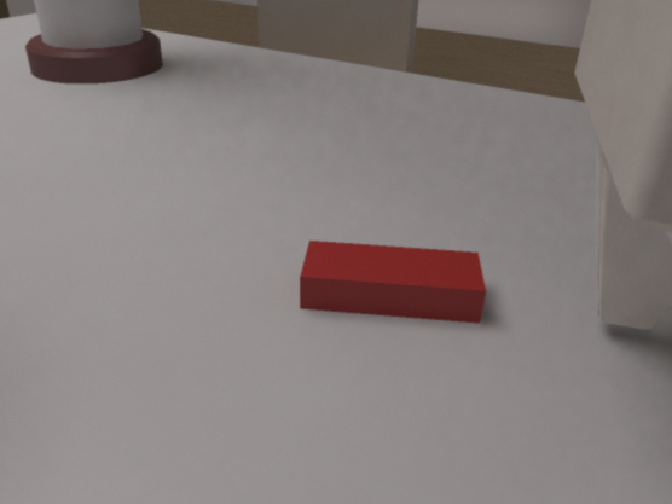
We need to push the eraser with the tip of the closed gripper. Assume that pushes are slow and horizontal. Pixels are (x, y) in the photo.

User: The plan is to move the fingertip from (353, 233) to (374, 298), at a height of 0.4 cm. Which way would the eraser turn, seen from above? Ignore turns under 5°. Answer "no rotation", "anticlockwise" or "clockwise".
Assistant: anticlockwise
